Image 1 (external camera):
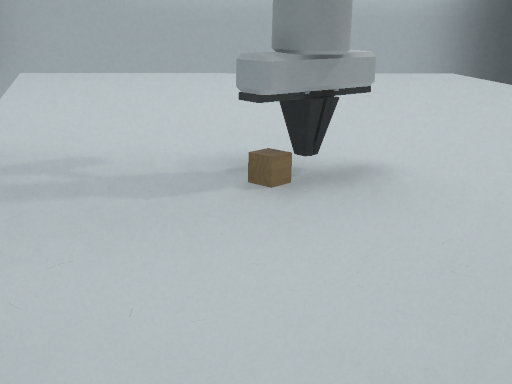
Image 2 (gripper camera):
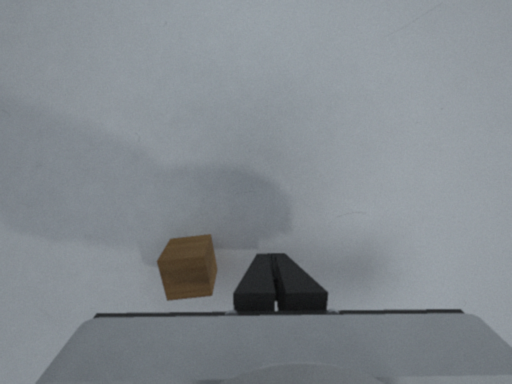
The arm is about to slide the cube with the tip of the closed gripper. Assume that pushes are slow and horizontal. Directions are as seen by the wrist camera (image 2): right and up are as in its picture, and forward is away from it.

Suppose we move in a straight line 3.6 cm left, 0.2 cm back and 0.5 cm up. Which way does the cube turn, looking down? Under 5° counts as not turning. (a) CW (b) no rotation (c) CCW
c

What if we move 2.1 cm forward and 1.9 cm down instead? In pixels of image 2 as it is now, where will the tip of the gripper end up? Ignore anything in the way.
(268, 284)

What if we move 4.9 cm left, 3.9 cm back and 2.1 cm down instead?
(153, 341)

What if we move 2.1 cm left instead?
(231, 262)

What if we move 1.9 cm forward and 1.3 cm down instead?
(269, 275)
